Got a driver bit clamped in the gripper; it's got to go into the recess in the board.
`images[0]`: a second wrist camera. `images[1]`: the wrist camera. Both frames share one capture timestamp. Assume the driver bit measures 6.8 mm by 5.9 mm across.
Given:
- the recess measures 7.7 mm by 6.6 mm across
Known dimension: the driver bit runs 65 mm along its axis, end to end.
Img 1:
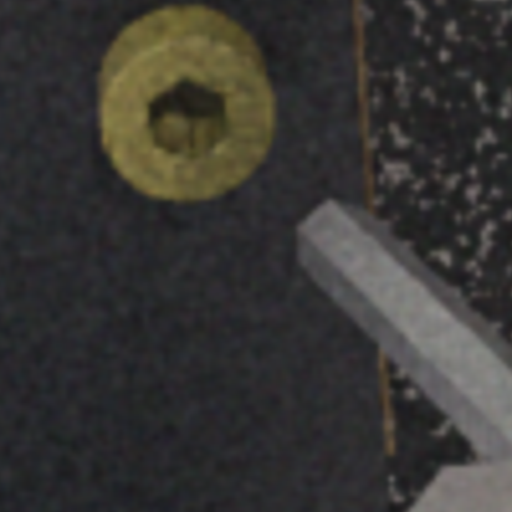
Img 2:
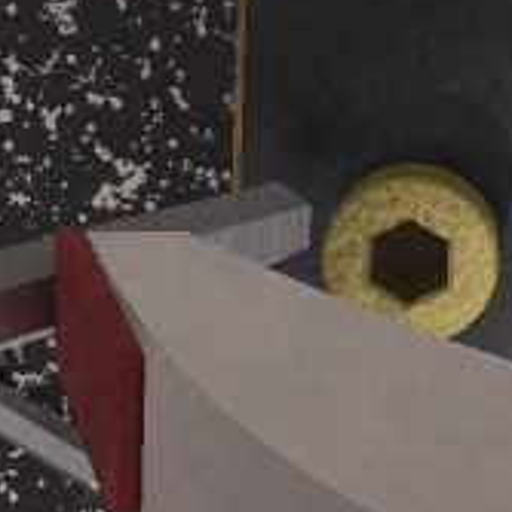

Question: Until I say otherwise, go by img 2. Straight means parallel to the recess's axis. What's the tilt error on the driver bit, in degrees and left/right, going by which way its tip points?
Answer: 16° right
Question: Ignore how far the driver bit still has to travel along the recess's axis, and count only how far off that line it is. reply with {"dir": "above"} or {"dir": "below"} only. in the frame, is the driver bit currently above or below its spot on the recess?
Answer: {"dir": "above"}
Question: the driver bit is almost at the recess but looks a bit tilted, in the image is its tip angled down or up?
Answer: its tip is angled down.
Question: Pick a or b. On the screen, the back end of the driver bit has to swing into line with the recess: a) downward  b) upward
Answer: a
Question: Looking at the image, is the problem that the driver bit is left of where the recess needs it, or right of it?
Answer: It's left of it.
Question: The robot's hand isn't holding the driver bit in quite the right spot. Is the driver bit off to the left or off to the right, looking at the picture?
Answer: It's off to the left.
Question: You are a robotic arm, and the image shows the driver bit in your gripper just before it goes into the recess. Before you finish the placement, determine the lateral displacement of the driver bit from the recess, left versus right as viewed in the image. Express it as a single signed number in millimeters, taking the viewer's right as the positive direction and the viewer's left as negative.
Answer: -10.0 mm
